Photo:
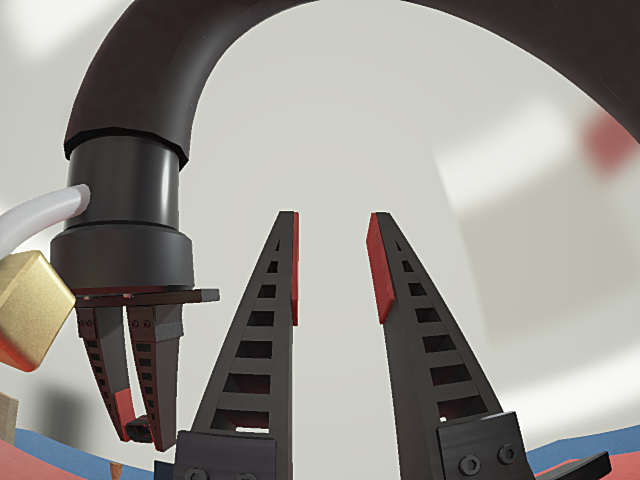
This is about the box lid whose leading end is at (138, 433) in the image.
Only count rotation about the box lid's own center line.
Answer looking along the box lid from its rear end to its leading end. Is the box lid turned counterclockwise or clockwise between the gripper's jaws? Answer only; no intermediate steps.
Clockwise
